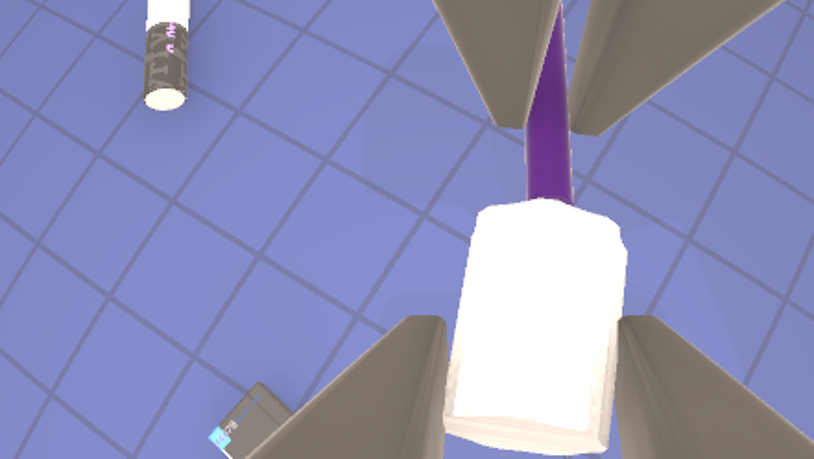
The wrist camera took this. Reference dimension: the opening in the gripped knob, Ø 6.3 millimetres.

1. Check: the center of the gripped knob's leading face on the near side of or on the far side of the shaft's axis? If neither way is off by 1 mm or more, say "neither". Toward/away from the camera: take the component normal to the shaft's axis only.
Near side

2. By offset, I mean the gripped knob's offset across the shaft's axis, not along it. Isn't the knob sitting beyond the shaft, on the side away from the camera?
No

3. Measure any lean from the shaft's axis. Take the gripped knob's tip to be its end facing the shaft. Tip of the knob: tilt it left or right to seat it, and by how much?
Left by 8°

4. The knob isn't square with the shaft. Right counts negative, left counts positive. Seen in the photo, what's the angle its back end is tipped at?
8°

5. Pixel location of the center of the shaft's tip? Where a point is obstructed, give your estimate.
(549, 206)

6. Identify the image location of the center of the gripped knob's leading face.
(549, 236)

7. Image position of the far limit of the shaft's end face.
(550, 217)

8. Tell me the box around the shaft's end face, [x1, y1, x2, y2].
[526, 195, 573, 217]

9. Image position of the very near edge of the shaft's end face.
(549, 195)

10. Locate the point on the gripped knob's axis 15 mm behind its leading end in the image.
(530, 378)

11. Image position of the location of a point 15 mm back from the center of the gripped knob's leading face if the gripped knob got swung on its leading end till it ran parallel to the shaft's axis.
(552, 379)

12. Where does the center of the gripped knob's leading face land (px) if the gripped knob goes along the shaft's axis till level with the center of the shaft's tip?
(546, 141)
